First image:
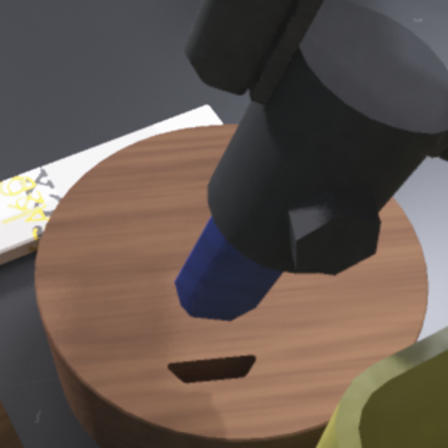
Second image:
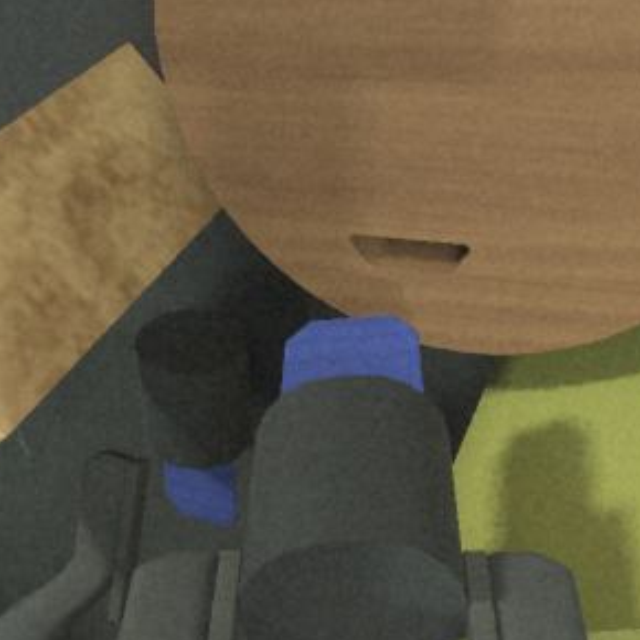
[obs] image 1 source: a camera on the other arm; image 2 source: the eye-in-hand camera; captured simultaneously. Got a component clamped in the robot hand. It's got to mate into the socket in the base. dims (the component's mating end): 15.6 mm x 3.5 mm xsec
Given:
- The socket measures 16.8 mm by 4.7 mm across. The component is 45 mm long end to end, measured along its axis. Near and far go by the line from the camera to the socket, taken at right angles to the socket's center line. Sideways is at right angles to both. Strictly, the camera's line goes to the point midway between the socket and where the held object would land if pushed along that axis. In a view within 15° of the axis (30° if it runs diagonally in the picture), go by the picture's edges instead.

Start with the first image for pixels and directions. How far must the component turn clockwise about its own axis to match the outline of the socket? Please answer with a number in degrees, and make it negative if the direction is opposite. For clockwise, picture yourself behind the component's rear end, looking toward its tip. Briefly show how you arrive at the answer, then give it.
Across its tip, its midline runs from (182, 310) to (237, 316)
Matched to the socket, that would run from (182, 310) to (237, 316)
So it's rolled about 0°
=> 0
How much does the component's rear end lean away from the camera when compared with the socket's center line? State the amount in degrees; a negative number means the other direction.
4
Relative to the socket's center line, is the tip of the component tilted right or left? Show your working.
Tip at (210, 313)
30 mm back along its center line: (306, 172)
If it were straight, that would be at (224, 166)
The difference has a component of 83.0 px right
At about 8.29 px/mm, that's 83.0 / 8.29 = 10.0 mm
Its rear end leans asin(10.0 / 30) = 19° that way, so its tip points left
=> Left
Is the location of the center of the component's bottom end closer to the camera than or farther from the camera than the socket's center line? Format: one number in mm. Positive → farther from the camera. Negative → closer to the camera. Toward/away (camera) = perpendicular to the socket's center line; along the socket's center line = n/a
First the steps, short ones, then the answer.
The first image: tip at (210, 313), socket at (213, 369)
The second image: tip at (353, 325), socket at (409, 254)
Let g be the gap along the axis, d the offset away from the first image's camera, and s the offset to the right in the first image
s ≈ -1.5 mm
In the first image it looks 8.9 mm out along the axis: 0.51 g + 0.86 d + 0.01 s = 8.9
In the second image it looks 10.8 mm out along the axis: 0.57 g - 0.78 d - 0.24 s = 10.8
Solving: g = 17.9 mm, d = -0.3 mm
=> -0.3
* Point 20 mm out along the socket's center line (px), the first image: (220, 305)
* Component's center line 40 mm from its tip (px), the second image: (353, 573)
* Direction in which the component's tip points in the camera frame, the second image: [0.00, -0.62, 0.79]
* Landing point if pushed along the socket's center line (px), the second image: (398, 253)
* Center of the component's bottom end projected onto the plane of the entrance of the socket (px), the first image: (205, 369)
